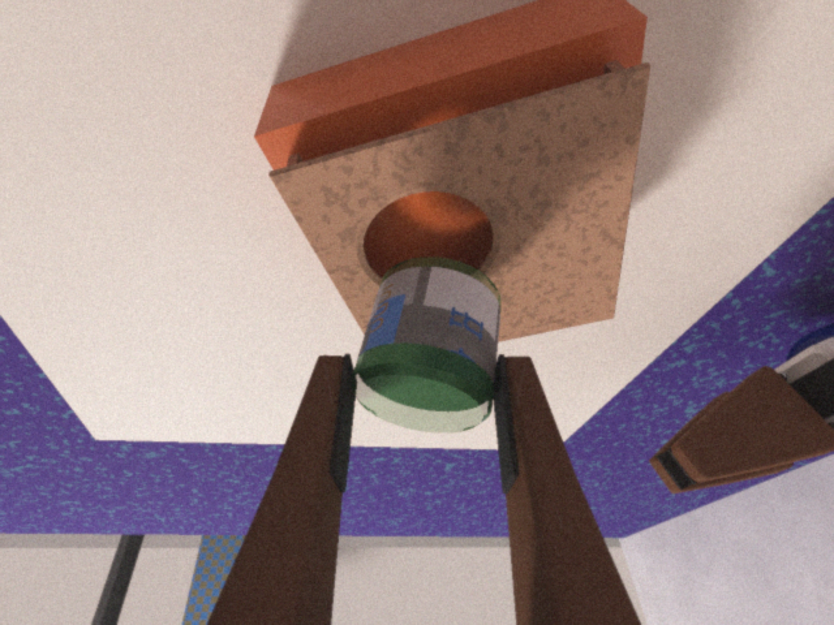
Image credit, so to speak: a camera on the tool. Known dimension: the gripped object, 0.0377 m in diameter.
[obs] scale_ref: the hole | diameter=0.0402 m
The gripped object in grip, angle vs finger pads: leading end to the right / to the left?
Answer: right

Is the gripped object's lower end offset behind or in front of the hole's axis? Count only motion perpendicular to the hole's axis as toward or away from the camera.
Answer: behind

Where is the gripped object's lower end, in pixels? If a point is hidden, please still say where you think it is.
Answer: (440, 294)

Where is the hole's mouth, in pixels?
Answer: (428, 249)

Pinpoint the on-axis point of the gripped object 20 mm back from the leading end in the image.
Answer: (429, 348)

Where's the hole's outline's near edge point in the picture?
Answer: (420, 194)

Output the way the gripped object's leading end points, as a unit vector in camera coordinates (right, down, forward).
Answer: [0.18, -0.79, 0.58]

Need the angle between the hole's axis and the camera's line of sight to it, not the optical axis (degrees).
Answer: 42

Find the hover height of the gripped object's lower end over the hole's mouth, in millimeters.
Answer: 9.7

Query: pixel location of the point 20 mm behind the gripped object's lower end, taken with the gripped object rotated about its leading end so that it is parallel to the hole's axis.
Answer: (448, 346)

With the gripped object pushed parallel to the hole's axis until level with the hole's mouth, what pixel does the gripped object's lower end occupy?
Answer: (437, 273)
